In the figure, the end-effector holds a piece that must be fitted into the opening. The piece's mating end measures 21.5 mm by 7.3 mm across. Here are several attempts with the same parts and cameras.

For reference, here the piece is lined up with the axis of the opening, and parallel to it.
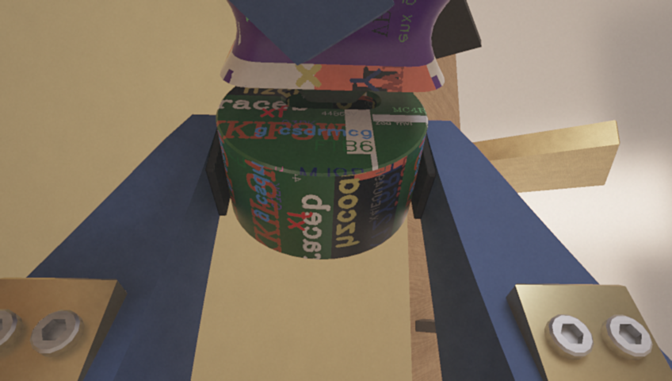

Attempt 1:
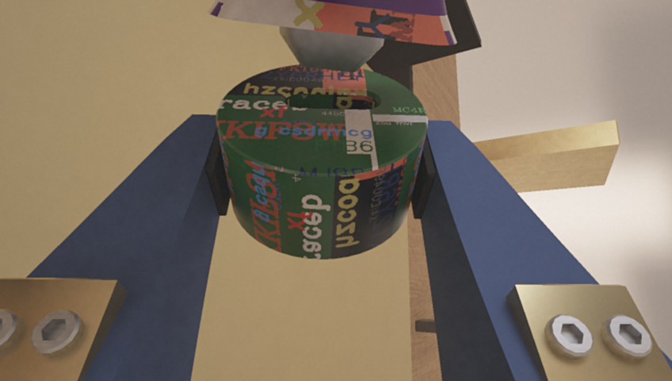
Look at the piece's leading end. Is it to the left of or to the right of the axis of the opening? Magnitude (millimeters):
0.9 mm left
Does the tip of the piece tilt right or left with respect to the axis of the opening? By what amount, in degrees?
4.7° left
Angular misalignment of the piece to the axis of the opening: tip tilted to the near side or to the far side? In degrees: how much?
9.3° to the near side
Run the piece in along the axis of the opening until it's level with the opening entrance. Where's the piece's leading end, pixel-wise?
(327, 105)

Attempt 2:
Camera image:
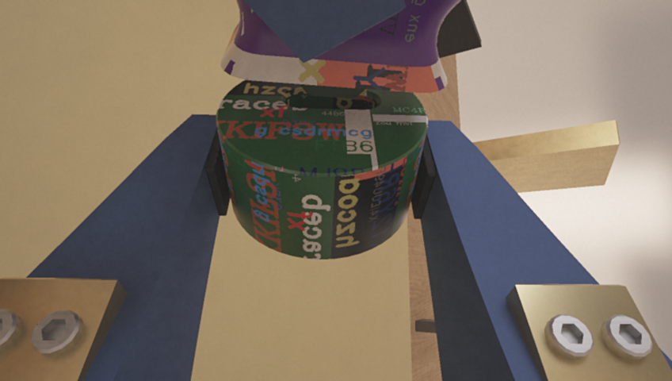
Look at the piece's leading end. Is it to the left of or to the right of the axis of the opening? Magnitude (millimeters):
0.0 mm
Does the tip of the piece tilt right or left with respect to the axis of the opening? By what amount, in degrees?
3.0° left
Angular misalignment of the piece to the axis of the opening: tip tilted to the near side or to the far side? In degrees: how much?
2.1° to the far side
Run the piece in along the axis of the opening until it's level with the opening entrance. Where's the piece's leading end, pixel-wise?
(331, 98)

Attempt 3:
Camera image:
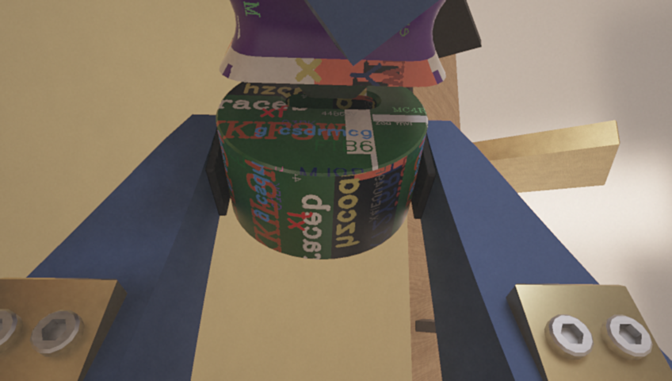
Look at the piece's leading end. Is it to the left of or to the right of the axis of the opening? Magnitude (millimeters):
0.0 mm
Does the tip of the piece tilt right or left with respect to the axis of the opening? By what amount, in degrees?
0.0°
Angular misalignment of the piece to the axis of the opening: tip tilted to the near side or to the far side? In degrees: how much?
0.1° to the far side
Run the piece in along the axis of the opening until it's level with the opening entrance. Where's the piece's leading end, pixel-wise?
(331, 98)

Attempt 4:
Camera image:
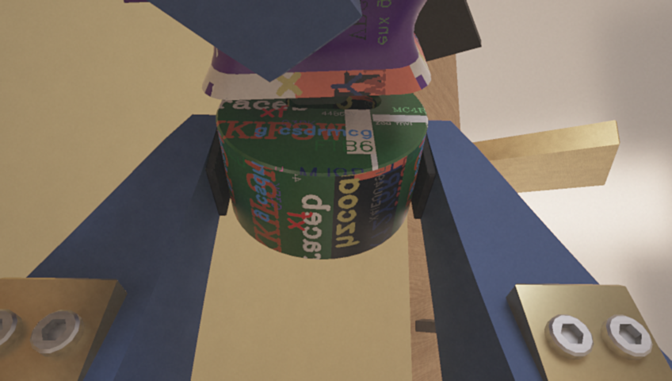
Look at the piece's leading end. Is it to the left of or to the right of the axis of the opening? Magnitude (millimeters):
2.8 mm left
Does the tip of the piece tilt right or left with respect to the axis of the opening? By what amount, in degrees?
4.0° right
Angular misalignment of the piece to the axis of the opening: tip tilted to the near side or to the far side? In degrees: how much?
3.6° to the far side
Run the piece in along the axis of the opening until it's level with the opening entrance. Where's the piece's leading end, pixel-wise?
(319, 101)
